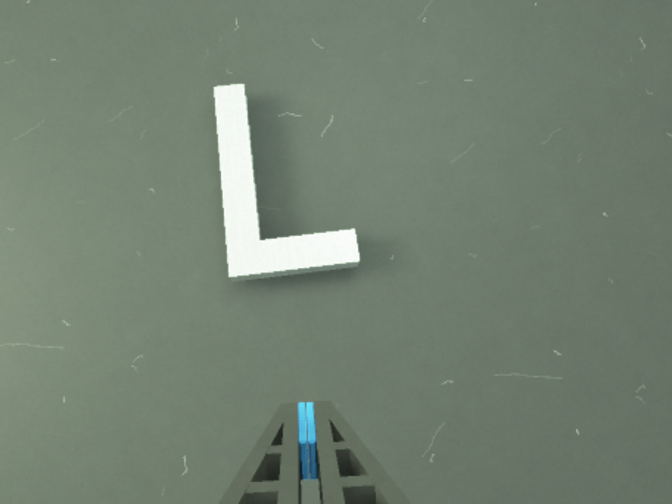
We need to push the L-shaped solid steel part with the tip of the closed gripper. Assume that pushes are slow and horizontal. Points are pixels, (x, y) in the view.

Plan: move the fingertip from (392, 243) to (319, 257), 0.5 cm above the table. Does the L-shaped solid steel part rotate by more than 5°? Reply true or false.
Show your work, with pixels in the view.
In the view, it goes mostly left.
The center of mass is at (259, 201).
The push's line passes below the center of mass.
Pushing left, below the center of mass, turns it clockwise.
Answer: true
